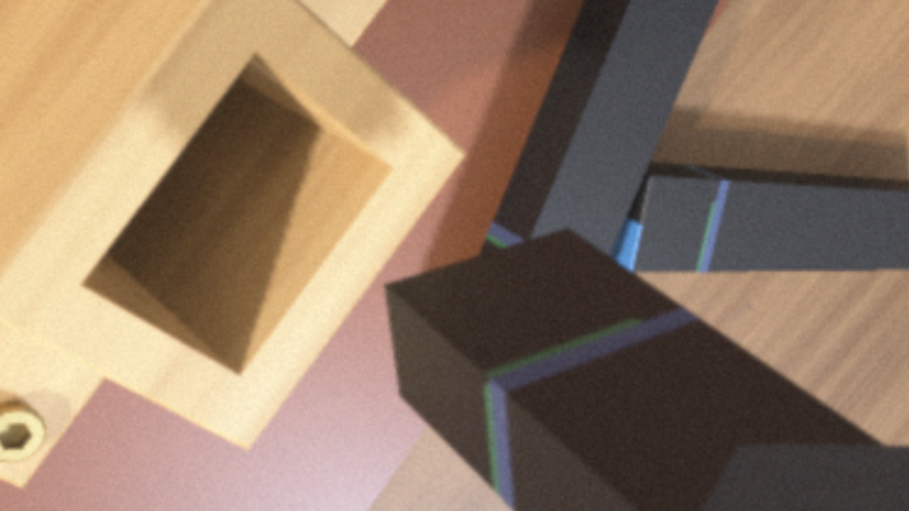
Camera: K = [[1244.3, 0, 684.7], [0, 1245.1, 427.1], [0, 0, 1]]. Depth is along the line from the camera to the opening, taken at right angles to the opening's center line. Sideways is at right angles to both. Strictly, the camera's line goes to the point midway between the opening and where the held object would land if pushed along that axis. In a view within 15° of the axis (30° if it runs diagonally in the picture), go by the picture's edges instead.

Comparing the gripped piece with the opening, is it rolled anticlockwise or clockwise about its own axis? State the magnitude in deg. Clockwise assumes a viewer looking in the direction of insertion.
Clockwise, 40°
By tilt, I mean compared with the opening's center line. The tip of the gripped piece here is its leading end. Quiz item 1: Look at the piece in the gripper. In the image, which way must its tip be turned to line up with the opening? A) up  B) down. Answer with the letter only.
B
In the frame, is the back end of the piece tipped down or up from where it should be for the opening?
down
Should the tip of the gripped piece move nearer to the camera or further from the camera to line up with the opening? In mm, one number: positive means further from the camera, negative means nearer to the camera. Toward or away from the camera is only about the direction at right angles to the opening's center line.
-13.7
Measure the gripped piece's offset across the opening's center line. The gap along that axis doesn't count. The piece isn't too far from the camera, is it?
Yes, it is.
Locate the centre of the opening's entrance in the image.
(247, 222)
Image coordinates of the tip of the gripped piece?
(483, 309)
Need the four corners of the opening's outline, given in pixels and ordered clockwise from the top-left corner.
(255, 51), (393, 167), (239, 376), (79, 285)
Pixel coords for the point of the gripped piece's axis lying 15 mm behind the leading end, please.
(589, 397)
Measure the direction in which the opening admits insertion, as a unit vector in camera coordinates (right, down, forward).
[-0.65, -0.42, 0.64]
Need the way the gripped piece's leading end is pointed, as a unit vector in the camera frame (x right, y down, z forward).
[-0.60, -0.48, 0.64]
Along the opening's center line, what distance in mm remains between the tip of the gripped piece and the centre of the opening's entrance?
12.0 mm
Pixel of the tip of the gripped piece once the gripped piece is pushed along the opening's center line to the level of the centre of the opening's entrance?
(406, 259)
